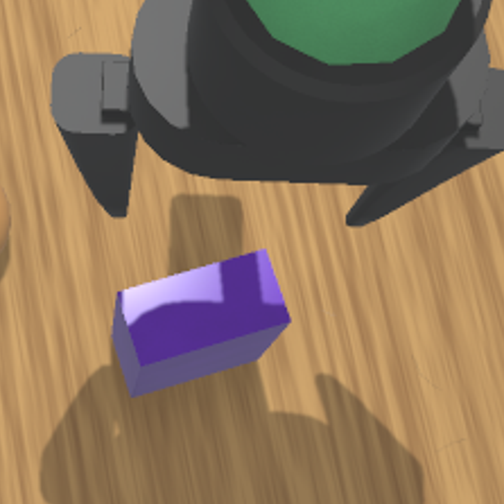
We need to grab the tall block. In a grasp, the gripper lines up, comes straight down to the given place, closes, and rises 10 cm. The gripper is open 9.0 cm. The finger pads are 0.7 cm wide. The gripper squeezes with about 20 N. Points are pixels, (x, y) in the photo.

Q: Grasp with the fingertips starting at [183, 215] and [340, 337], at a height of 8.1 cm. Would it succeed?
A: No.
